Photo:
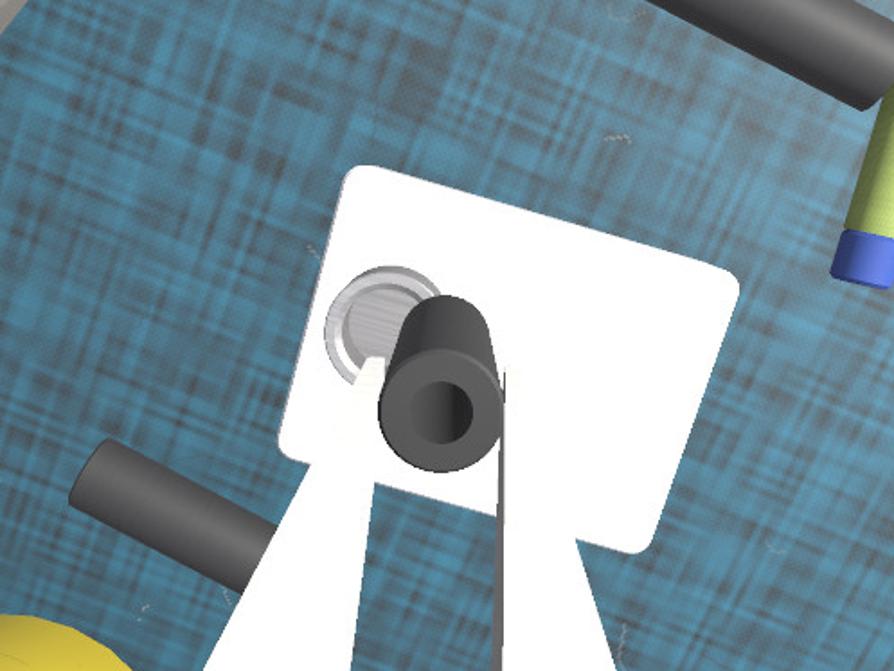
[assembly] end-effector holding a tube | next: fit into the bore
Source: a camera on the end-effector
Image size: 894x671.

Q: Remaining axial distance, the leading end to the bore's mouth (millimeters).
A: Unclear from nearly end-on: about 0 to 7 mm. A look from the side would help.
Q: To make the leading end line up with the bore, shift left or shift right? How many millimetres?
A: Left, 12.3 mm
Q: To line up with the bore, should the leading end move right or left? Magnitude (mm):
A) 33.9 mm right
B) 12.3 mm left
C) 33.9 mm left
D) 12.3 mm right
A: B
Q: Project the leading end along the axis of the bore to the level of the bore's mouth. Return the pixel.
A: (445,339)
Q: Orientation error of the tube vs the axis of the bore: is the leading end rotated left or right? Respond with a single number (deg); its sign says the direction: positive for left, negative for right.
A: 1
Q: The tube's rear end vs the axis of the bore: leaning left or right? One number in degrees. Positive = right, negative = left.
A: 1
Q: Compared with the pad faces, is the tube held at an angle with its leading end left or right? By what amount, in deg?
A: Left, 1 degree
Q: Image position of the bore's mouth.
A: (386,335)
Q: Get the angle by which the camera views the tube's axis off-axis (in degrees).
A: 10 degrees
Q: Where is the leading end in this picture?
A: (444,340)
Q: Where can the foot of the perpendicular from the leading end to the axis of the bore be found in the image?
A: (385,336)
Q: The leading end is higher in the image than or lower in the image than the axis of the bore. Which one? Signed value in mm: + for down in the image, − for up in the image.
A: 0.8
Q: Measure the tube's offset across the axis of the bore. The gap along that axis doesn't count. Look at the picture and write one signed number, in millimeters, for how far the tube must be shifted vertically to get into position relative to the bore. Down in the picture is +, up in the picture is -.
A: -0.8 mm
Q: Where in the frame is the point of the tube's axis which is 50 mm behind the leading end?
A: (442,394)
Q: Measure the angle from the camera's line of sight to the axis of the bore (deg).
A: 11 degrees
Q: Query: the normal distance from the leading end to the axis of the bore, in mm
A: 12.4 mm
